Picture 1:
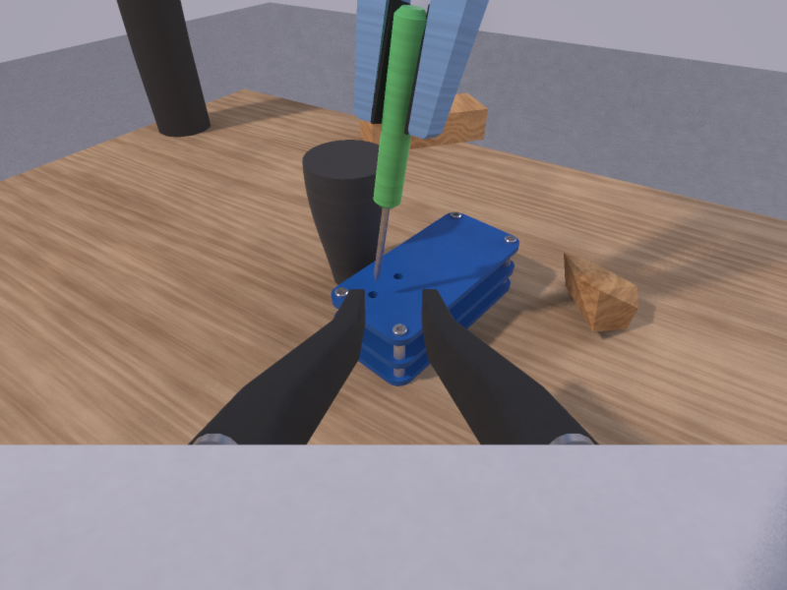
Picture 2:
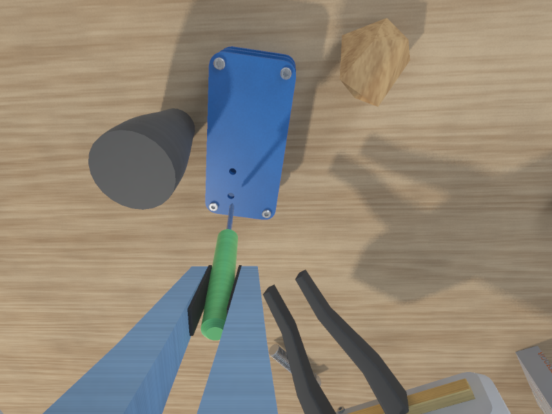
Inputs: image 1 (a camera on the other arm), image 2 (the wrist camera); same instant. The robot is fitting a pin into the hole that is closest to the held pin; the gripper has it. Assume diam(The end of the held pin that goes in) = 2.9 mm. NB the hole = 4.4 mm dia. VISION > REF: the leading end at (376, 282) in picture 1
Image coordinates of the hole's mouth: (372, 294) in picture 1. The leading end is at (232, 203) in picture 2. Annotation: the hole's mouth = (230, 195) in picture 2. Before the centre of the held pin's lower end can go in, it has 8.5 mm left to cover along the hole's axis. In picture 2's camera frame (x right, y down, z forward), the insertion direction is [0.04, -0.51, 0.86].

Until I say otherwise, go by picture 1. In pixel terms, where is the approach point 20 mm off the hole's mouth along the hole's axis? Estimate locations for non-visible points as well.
(371, 258)

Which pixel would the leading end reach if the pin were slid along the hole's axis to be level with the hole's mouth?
(376, 296)

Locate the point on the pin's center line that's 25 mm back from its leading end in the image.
(382, 233)

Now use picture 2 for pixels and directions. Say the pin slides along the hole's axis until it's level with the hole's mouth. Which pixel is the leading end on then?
(234, 196)

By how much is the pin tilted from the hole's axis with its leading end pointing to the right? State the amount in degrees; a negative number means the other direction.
-4.2

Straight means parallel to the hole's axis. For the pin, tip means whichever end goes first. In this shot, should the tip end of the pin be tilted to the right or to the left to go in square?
It should be tilted to the right.

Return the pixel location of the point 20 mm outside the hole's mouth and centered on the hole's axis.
(225, 212)

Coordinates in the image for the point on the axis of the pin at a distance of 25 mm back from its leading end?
(229, 223)

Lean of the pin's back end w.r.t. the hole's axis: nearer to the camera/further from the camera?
Nearer

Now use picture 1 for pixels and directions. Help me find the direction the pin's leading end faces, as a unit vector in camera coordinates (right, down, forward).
[-0.13, 0.74, 0.66]

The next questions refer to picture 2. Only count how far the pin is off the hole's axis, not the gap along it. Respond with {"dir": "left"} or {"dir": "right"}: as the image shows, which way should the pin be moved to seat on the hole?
{"dir": "left"}

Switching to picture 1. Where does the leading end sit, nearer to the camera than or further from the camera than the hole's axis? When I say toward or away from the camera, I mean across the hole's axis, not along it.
Nearer

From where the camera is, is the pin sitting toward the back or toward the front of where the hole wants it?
front
